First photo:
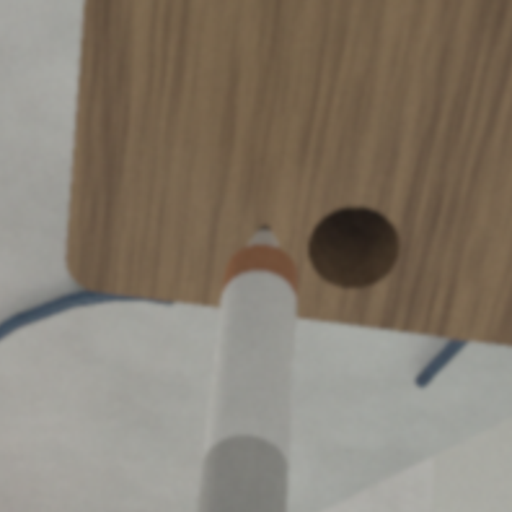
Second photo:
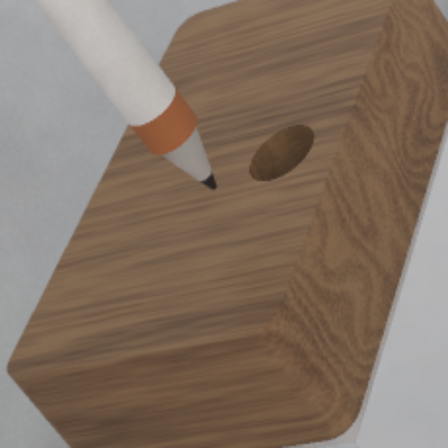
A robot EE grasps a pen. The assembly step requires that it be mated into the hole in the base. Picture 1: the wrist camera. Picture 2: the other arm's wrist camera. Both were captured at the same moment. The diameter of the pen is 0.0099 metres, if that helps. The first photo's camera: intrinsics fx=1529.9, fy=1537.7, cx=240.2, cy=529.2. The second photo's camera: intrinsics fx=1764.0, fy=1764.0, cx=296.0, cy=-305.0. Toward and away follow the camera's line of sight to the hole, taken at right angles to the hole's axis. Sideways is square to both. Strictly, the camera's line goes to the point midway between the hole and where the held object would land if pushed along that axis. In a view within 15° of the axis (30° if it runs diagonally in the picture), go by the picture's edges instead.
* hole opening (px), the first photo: [353, 248]
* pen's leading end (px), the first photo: [265, 227]
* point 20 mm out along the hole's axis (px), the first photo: [358, 319]
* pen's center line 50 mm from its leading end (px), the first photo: [248, 435]
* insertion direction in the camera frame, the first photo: [0.03, -0.63, 0.78]
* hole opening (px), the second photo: [281, 152]
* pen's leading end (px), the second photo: [214, 188]
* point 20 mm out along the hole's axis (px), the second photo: [223, 72]
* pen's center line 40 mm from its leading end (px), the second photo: [88, 22]
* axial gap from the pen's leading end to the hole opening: 6.9 mm
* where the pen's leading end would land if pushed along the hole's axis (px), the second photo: [235, 215]
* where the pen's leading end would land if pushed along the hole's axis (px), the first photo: [265, 204]

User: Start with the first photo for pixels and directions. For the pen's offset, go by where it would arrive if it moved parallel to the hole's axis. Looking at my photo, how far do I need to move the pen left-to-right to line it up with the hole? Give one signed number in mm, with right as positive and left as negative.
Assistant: +12.8 mm

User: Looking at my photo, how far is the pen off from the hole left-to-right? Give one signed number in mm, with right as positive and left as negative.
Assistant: -12.8 mm

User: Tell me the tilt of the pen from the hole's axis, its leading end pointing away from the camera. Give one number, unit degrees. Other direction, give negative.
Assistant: -0.6

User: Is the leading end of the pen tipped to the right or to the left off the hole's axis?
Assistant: right

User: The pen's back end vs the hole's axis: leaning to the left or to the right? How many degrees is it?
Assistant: left, 1.5°

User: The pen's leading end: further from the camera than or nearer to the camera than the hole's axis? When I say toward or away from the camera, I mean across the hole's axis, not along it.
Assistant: nearer

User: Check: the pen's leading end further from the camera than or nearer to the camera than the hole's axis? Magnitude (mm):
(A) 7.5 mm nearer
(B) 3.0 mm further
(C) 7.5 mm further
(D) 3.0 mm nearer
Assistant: A

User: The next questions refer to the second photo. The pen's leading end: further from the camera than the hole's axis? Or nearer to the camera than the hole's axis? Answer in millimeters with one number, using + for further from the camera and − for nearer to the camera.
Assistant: -7.0

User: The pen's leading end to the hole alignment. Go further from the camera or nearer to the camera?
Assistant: further
